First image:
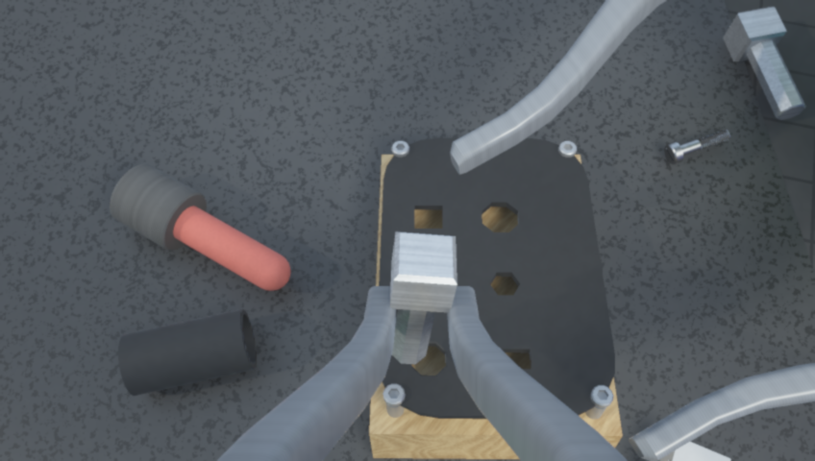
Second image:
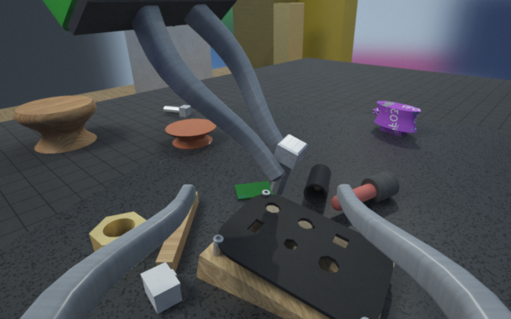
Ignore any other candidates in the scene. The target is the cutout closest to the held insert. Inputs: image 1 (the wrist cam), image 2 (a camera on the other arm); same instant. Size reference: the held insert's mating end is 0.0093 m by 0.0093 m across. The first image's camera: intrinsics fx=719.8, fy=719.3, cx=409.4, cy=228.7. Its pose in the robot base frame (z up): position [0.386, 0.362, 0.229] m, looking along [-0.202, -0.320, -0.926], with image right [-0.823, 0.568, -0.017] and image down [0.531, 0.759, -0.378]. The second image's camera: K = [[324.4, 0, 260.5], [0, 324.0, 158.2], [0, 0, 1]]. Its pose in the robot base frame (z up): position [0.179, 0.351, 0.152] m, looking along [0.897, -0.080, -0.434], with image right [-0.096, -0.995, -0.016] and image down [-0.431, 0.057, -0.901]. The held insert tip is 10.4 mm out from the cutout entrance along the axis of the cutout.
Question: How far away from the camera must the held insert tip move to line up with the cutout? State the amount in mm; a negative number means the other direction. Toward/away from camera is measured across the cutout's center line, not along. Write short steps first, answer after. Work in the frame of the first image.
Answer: The first image: tip at (408, 349), cutout at (428, 358)
The second image: tip at (277, 190), cutout at (273, 207)
Let g be the gap along the axis, d the offset away from the first image's camera, and s the offset to the right in the first image
s ≈ -5.6 mm
In the first image it looks 2.3 mm out along the axis: 0.39 g + 0.92 d + 0.03 s = 2.3
In the second image it looks 11.8 mm out along the axis: 0.78 g - 0.21 d - 0.59 s = 11.8
Solving: g = 10.4 mm, d = -1.7 mm
Answer: +1.7

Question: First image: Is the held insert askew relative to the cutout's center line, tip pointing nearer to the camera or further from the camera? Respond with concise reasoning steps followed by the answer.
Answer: Tip at (408, 349)
30 mm back along its center line: (420, 283)
If it were straight, that would be at (406, 296)
The difference has a component of 14.1 px further from the camera
At about 3.73 px/mm, that's 14.1 / 3.73 = 3.8 mm
Its tail end leans asin(3.8 / 30) = 7° that way, so its tip points nearer to the camera
Answer: nearer

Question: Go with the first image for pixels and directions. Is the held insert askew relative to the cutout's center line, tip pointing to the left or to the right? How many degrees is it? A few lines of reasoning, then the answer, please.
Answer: Tip at (408, 349)
30 mm back along its center line: (420, 283)
If it were straight, that would be at (406, 296)
The difference has a component of 14.6 px to the right
At about 4.24 px/mm, that's 14.6 / 4.24 = 3.4 mm
Its tail end leans asin(3.4 / 30) = 7° that way, so its tip points to the left
Answer: 7 degrees left
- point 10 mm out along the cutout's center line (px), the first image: (429, 343)
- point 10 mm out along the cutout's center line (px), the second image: (275, 195)
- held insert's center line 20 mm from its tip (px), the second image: (284, 168)
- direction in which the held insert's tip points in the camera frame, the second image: [-0.20, 0.74, 0.64]
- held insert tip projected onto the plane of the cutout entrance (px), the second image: (274, 202)
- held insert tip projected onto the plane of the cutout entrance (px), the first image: (408, 364)

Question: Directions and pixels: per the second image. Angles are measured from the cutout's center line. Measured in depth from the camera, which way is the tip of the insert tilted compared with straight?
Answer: Away from the camera

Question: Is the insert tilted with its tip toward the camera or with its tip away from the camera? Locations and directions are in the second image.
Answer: It's tilted 9° with its tip away from the camera.
